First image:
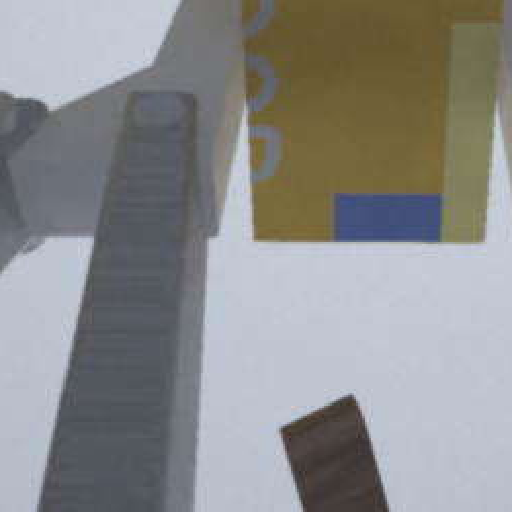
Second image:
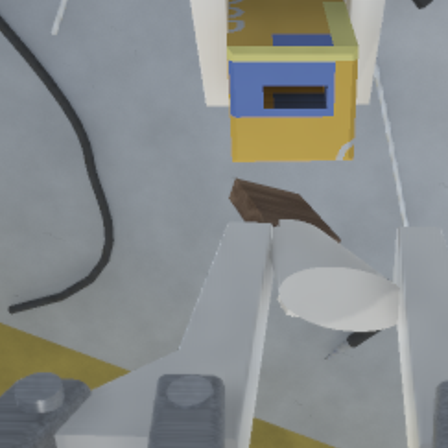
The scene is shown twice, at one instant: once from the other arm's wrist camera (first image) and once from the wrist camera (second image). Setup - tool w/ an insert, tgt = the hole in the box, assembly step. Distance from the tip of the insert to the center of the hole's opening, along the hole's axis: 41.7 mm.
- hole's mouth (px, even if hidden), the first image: [373, 192]
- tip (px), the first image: [319, 417]
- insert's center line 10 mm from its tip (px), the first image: [335, 472]
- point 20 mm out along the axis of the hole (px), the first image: [372, 307]
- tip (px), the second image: [263, 195]
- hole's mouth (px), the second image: [295, 97]
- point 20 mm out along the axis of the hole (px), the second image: [300, 138]
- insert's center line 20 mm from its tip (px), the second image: [297, 237]
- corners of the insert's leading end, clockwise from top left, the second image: [235, 178], [297, 193], [290, 211], [229, 196]
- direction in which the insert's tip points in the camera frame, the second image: [-0.34, -0.38, 0.86]
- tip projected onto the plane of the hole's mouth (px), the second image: [260, 97]
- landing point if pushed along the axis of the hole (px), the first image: [315, 191]

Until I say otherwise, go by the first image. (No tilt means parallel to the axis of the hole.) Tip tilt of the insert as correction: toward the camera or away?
As correction, the tip should be tilted 11.2° toward the camera.

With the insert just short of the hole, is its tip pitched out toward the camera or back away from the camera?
Back away from the camera

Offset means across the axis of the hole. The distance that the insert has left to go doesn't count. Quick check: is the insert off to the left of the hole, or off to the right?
It's off to the left.

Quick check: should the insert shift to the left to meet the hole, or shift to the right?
It should shift to the right.

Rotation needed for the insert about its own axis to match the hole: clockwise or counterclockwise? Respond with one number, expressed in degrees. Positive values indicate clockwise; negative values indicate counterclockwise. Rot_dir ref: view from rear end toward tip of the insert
-21.5

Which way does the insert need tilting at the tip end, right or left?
Right

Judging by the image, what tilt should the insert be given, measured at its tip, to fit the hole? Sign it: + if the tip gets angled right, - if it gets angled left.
13.7°

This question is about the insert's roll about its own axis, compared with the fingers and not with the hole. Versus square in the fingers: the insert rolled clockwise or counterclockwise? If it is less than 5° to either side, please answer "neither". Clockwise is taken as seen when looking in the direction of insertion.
clockwise
